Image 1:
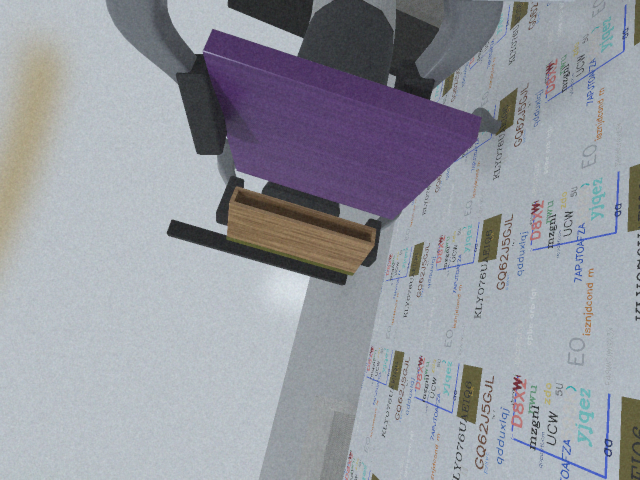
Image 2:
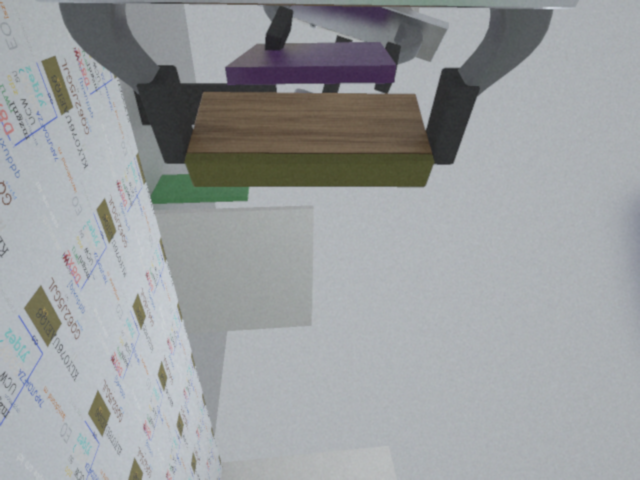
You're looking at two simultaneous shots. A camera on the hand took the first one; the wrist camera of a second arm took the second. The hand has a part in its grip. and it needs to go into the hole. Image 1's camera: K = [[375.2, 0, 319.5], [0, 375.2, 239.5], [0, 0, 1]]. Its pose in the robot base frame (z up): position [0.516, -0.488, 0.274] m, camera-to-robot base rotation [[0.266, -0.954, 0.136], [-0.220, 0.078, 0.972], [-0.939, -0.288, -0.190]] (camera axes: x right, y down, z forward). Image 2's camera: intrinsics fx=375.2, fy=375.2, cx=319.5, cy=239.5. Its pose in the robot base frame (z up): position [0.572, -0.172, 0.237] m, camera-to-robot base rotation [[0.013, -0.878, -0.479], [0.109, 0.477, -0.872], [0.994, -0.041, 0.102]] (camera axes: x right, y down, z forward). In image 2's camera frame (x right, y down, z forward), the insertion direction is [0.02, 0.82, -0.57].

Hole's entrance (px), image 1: (305, 216)
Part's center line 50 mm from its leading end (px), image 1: (333, 128)
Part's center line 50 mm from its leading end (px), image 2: (316, 55)
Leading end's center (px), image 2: (309, 75)
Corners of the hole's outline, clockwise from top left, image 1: (238, 190), (372, 230), (370, 242), (234, 201)
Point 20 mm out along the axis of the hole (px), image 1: (314, 190)
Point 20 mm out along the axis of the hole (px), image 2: (310, 74)
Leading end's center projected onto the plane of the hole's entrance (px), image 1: (303, 223)
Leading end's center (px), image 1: (317, 188)

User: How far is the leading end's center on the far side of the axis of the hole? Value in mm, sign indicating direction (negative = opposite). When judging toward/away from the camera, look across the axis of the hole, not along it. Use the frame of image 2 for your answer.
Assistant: 4.4

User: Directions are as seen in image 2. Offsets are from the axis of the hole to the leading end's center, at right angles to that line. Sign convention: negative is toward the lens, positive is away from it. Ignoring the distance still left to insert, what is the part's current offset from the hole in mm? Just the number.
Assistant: 4.4

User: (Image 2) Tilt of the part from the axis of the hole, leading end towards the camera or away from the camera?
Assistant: Towards

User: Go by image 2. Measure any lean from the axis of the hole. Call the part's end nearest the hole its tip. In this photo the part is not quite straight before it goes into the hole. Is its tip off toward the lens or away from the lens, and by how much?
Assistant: Toward the lens, 21°

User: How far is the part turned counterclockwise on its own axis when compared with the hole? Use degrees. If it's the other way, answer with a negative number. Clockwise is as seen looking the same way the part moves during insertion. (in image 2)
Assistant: -2
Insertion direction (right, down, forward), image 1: [-0.24, 0.52, 0.82]

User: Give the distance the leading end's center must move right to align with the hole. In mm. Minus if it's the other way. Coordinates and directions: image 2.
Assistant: 0.2
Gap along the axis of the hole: 26.8 mm
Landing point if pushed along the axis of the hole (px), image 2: (309, 117)
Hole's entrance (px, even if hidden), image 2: (310, 106)

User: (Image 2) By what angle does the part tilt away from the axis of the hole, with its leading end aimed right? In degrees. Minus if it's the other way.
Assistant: -4

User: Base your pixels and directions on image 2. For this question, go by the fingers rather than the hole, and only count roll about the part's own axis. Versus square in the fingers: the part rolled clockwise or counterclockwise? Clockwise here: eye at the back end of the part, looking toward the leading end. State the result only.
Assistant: Clockwise
